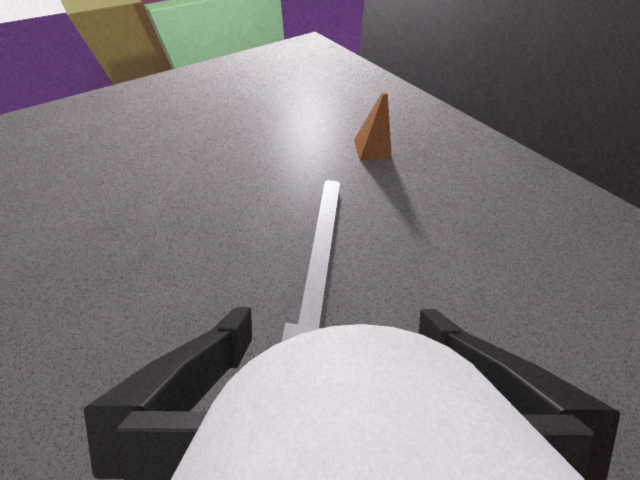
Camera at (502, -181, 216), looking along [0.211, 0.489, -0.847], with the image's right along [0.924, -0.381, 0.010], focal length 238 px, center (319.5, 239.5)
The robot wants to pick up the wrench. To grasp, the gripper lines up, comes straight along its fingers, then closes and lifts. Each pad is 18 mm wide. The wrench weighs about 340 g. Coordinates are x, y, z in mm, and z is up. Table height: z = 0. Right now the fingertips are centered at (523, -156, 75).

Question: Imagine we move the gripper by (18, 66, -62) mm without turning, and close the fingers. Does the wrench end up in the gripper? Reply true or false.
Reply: true

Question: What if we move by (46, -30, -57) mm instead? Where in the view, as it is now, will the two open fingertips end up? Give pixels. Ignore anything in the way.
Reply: (339, 355) and (466, 356)

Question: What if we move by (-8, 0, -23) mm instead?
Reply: (247, 337) and (394, 338)

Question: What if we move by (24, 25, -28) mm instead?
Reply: (284, 288) and (412, 289)
